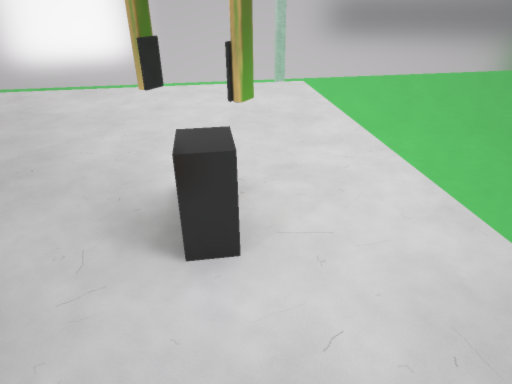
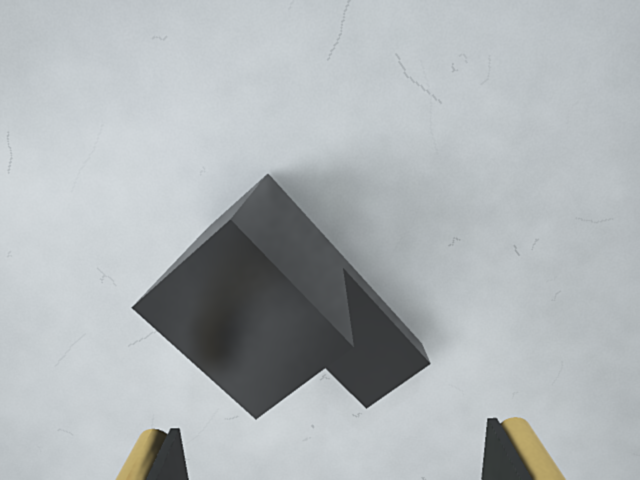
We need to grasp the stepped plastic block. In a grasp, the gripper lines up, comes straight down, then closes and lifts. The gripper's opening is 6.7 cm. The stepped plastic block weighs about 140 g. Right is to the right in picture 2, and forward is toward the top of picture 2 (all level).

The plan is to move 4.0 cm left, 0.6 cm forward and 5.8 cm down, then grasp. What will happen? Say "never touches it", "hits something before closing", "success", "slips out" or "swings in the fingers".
hits something before closing

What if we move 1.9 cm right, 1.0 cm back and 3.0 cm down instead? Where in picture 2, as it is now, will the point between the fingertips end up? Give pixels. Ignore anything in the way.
[393, 399]

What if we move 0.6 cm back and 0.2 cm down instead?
[333, 467]

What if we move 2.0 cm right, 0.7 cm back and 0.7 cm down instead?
[415, 453]

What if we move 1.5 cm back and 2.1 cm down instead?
[331, 434]
